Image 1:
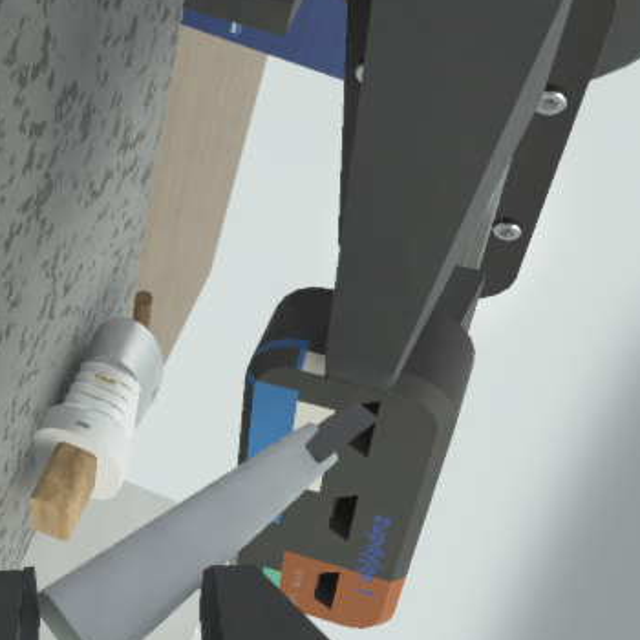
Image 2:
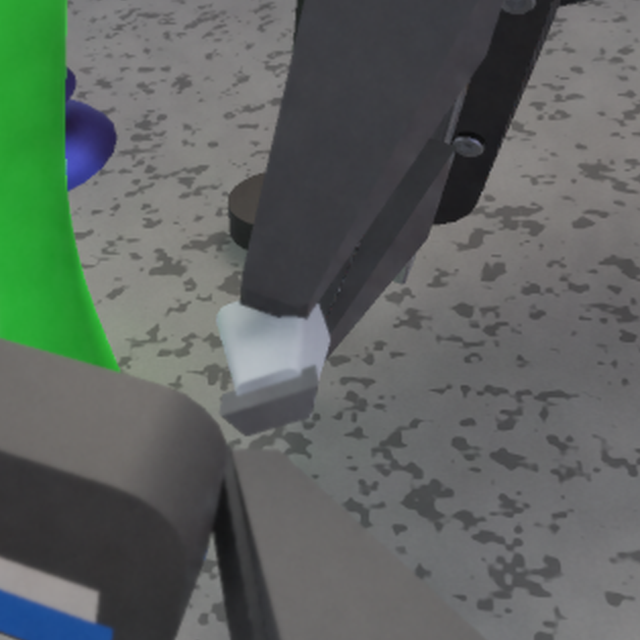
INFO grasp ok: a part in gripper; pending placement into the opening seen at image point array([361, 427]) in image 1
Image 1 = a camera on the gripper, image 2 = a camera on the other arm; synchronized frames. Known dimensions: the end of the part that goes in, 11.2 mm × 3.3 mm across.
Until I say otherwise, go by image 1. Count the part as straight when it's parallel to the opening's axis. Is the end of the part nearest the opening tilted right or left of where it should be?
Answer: right

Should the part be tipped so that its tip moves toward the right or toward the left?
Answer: Its tip should move toward the left.

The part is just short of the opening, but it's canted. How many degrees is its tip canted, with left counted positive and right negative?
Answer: -28°

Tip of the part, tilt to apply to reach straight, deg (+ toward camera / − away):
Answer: -11°

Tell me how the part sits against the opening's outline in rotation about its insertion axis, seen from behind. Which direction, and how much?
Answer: Clockwise, 31 degrees

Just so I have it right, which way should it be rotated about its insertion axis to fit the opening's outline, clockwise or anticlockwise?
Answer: Anticlockwise

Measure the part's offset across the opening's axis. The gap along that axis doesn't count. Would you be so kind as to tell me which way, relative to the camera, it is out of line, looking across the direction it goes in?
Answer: Toward the camera

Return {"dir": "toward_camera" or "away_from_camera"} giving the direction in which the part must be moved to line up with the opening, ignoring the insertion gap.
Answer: {"dir": "away_from_camera"}

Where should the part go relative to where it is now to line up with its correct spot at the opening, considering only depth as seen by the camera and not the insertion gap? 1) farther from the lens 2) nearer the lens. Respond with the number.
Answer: 1
